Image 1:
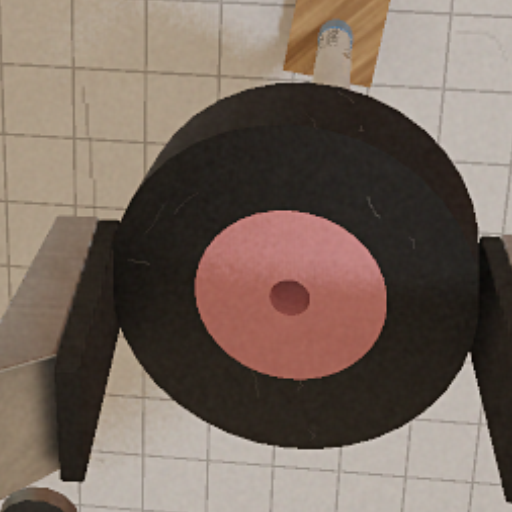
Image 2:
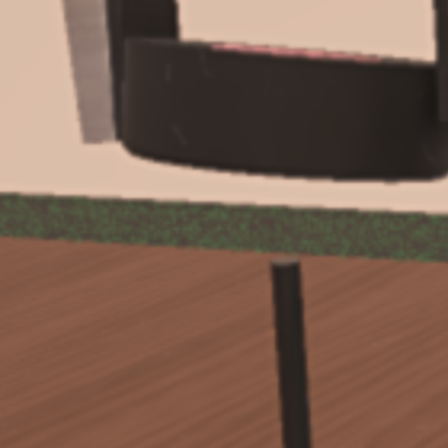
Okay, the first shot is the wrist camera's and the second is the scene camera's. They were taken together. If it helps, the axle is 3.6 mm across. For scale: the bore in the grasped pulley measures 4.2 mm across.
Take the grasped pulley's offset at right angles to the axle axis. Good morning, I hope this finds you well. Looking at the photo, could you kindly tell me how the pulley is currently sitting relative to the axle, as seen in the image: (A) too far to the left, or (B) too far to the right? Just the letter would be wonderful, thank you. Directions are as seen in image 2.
B

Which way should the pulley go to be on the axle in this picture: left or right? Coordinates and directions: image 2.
left

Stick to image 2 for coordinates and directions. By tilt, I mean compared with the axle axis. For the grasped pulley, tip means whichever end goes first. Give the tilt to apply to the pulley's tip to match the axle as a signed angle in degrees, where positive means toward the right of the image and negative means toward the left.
+7°

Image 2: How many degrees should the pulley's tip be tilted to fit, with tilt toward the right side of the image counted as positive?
7°

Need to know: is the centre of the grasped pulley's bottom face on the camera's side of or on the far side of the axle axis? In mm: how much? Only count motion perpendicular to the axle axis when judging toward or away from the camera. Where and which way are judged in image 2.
Far side, 0.1 mm

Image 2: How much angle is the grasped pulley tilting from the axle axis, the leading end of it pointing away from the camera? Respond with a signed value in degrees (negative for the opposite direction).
-3

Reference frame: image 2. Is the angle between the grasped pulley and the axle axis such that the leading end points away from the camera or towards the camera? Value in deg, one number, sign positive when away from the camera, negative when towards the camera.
-3
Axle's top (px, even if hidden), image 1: (319, 202)
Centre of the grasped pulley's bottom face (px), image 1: (305, 241)
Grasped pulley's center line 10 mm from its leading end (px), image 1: (293, 284)
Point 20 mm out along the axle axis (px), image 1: (312, 266)
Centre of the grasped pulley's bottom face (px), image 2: (289, 164)
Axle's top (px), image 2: (285, 260)
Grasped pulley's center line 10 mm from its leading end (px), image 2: (294, 76)
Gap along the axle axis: 11.3 mm
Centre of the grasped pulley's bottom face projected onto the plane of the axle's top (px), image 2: (296, 259)
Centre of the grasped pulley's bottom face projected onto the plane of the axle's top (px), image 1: (309, 207)

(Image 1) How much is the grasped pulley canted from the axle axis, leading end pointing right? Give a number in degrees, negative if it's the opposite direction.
4

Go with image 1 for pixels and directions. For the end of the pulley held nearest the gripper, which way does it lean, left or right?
left
